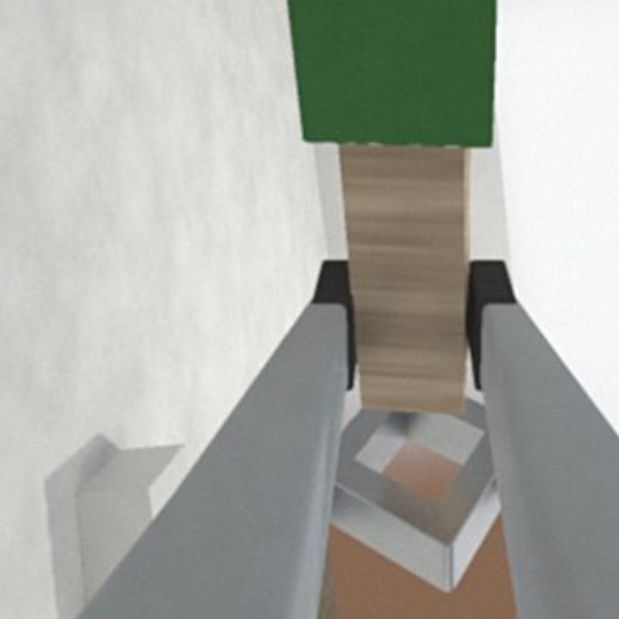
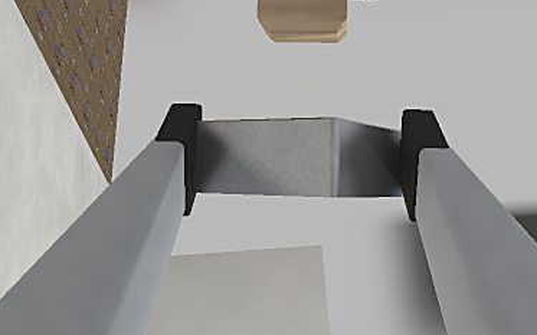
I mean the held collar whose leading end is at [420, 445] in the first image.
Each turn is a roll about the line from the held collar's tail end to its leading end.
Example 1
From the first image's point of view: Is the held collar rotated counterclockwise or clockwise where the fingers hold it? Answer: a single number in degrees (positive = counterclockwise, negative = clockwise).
-30.2
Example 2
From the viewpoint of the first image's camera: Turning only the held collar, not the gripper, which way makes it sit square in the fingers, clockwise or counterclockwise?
counterclockwise
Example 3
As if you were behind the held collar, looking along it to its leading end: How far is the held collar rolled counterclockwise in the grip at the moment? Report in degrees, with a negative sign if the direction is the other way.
+30.2
